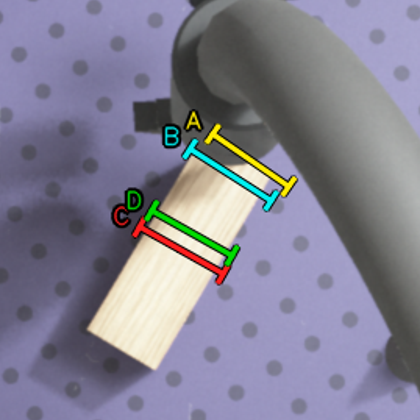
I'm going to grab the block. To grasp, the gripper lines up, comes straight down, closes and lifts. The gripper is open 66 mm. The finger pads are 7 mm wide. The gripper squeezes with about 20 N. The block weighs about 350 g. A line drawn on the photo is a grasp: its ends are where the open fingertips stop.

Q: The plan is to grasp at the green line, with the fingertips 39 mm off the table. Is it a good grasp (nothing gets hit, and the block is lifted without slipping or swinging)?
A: Yes
